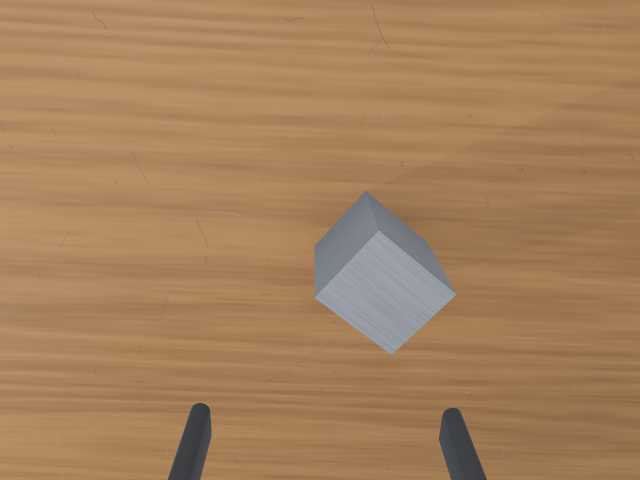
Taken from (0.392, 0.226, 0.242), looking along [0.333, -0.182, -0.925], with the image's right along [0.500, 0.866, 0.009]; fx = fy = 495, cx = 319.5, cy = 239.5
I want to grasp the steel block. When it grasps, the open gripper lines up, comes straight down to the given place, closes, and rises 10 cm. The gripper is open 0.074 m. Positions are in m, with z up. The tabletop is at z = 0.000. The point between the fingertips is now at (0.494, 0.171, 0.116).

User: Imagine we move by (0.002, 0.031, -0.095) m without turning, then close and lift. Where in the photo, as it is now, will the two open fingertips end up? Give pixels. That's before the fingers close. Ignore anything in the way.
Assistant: (303, 257) and (453, 261)

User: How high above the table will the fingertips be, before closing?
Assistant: 0.021 m

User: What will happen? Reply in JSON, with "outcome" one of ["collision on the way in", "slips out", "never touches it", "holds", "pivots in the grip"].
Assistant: {"outcome": "holds"}

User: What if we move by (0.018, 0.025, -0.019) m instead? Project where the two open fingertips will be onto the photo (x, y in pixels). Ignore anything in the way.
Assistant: (307, 387) and (510, 391)

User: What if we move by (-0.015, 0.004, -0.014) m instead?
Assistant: (202, 354) and (420, 359)

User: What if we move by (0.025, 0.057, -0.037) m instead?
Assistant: (387, 335) and (575, 339)

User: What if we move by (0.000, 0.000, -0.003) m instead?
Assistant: (213, 411) and (436, 415)

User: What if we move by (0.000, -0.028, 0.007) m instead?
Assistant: (136, 468) and (366, 472)

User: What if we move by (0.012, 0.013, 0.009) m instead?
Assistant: (264, 450) and (502, 454)

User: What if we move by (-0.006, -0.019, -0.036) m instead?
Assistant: (180, 363) and (367, 367)

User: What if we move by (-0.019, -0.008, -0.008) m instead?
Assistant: (163, 372) and (388, 377)
